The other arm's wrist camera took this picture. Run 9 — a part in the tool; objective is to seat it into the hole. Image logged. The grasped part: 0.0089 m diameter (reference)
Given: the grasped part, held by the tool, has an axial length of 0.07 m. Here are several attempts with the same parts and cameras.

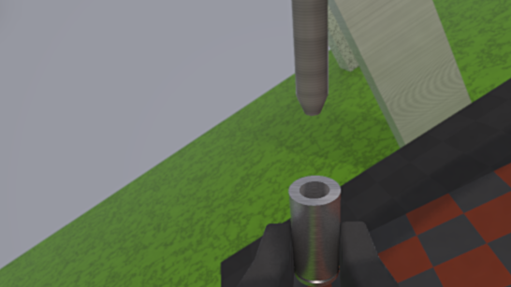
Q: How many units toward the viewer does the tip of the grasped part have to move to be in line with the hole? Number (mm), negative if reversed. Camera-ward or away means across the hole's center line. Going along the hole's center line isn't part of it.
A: 0.0

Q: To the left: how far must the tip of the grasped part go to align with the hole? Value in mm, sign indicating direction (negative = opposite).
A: 0.0
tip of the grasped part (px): [312, 112]
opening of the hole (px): [314, 189]
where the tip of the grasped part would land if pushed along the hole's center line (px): [314, 189]
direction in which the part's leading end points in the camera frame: [0.05, 0.81, 0.58]

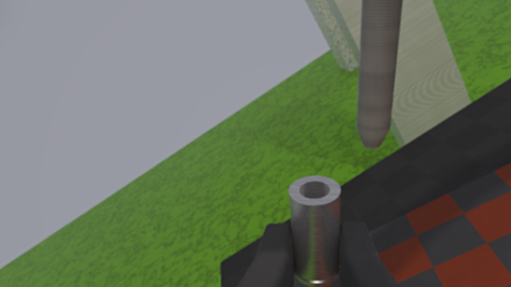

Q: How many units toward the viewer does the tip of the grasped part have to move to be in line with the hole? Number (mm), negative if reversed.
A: -7.4

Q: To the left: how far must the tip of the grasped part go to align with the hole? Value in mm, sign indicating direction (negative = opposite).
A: 16.6
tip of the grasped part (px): [371, 144]
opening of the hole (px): [314, 189]
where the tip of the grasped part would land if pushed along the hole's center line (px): [367, 204]
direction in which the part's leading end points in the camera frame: [0.05, 0.81, 0.58]

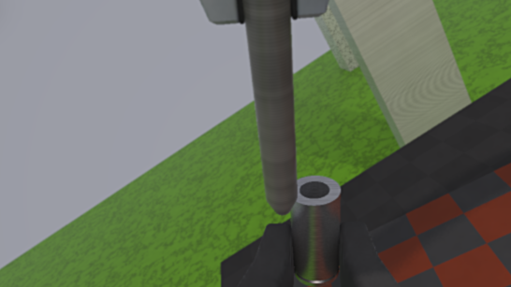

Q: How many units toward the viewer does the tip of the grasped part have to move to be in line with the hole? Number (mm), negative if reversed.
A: -15.0

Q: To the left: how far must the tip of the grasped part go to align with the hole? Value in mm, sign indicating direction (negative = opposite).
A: -10.0
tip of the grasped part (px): [282, 209]
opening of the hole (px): [314, 189]
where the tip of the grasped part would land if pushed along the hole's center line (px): [283, 220]
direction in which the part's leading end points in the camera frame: [0.03, 0.71, 0.70]

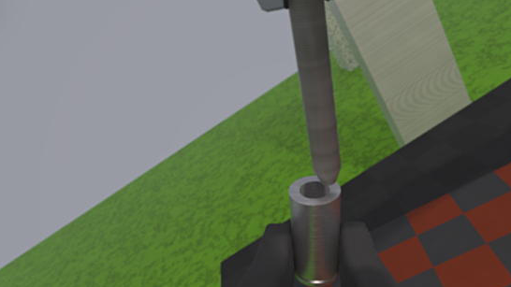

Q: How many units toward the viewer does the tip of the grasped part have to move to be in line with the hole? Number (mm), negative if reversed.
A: 0.9

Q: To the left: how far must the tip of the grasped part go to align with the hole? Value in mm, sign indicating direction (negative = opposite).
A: 4.6
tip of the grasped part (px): [328, 181]
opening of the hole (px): [314, 189]
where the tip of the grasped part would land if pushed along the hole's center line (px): [328, 188]
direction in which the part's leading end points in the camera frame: [0.15, 0.80, 0.58]

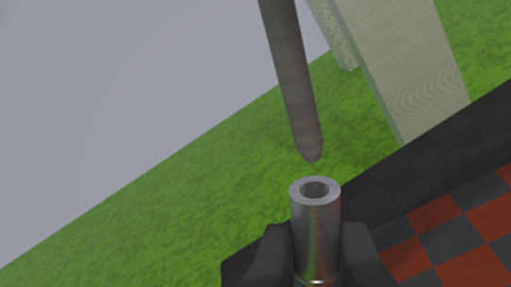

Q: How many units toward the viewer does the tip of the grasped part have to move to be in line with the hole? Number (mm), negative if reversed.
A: 1.9

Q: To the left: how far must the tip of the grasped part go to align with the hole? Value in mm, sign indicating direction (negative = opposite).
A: -0.3
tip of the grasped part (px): [312, 159]
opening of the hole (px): [314, 189]
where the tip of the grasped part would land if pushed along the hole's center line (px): [313, 186]
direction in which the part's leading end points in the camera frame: [0.22, 0.79, 0.58]

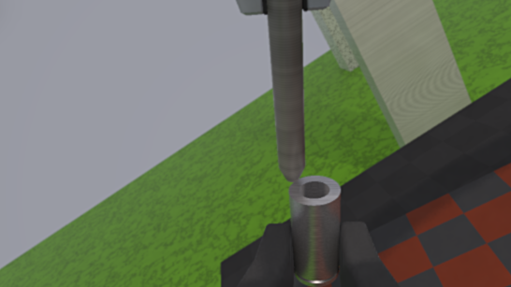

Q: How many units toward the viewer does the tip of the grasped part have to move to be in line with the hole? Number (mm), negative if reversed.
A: 7.1

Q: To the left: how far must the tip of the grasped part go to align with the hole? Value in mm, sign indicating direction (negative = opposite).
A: -7.1
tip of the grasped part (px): [292, 177]
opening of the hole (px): [314, 189]
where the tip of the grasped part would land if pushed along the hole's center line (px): [292, 178]
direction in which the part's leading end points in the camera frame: [0.03, 0.76, 0.65]

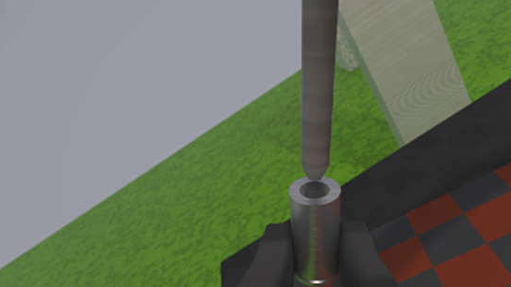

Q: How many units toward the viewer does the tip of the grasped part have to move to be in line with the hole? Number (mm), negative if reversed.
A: -0.3

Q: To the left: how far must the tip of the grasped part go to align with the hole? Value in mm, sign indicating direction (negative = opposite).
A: 0.1
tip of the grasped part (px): [314, 177]
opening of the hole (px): [314, 189]
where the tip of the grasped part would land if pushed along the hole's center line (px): [314, 190]
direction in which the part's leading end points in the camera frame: [0.00, 0.80, 0.59]

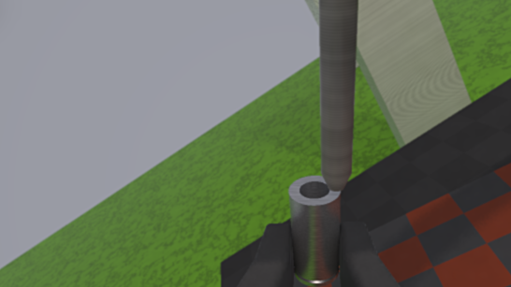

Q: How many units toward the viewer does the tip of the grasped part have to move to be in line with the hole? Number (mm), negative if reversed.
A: -6.9

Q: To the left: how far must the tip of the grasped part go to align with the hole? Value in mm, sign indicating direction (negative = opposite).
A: 6.7
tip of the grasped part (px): [336, 187]
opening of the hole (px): [314, 189]
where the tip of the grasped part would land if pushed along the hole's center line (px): [335, 202]
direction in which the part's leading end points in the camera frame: [0.05, 0.81, 0.58]
